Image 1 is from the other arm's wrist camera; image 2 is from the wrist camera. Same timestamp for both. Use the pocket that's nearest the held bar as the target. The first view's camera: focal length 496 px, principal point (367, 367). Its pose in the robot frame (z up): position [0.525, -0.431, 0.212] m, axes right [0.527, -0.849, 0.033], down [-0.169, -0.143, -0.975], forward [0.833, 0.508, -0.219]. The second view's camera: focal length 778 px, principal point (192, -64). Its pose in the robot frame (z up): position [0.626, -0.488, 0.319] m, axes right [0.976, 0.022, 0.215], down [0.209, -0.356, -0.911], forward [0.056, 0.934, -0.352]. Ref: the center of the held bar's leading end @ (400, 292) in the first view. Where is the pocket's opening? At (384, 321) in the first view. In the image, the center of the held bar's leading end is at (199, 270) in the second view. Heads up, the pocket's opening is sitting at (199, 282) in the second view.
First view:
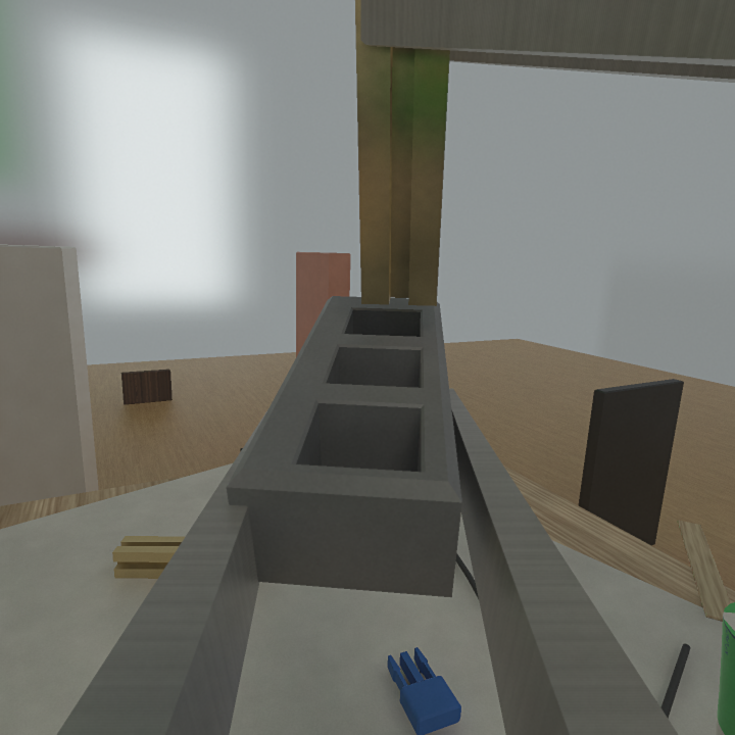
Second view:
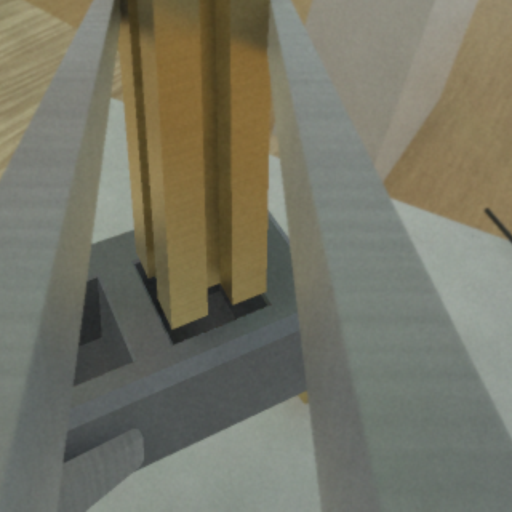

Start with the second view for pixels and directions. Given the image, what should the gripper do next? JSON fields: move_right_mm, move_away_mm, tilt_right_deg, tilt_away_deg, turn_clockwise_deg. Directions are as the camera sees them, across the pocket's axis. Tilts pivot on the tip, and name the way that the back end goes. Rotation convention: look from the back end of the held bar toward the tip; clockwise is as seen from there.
{"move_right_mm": 0.1, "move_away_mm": 5.2, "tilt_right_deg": 2, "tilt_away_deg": 0, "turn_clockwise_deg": -1}
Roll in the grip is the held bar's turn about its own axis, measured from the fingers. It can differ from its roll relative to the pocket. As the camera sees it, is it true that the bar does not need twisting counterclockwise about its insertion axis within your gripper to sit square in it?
Yes
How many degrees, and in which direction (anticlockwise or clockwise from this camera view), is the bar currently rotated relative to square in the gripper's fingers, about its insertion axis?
23.6°, anticlockwise
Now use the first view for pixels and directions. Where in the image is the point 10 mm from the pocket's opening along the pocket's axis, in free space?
(385, 288)
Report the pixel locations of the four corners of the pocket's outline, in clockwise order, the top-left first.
(352, 308), (420, 310), (420, 335), (343, 333)
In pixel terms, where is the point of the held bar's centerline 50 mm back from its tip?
(404, 90)
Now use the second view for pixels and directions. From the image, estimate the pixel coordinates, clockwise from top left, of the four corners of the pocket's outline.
(134, 262), (221, 230), (267, 303), (173, 342)
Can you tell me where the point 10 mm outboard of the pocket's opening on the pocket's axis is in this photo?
(199, 248)
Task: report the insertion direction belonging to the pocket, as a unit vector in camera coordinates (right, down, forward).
[-0.01, 0.90, 0.44]
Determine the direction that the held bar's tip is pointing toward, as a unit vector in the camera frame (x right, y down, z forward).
[0.03, 0.90, 0.44]
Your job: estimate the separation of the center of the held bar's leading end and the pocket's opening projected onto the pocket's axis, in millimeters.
9.6 mm
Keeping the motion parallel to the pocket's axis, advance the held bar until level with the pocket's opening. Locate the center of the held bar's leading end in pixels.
(198, 303)
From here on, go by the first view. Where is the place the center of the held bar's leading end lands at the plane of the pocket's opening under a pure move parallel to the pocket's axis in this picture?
(399, 324)
